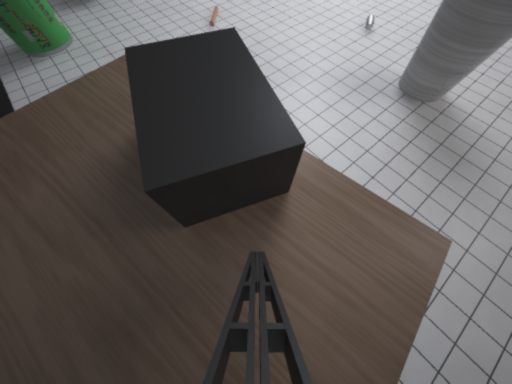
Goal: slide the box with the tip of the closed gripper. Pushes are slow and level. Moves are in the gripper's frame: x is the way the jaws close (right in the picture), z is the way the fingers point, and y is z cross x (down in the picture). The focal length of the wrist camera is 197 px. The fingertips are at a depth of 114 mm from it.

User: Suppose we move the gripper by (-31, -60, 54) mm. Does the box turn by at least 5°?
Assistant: No.

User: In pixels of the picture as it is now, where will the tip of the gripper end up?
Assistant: (217, 145)

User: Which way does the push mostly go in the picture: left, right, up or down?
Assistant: up

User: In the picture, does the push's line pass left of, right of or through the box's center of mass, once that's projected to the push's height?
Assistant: Through it

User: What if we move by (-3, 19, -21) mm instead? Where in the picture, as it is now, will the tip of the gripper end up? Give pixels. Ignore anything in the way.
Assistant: (251, 314)

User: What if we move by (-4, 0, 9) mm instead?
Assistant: (251, 248)
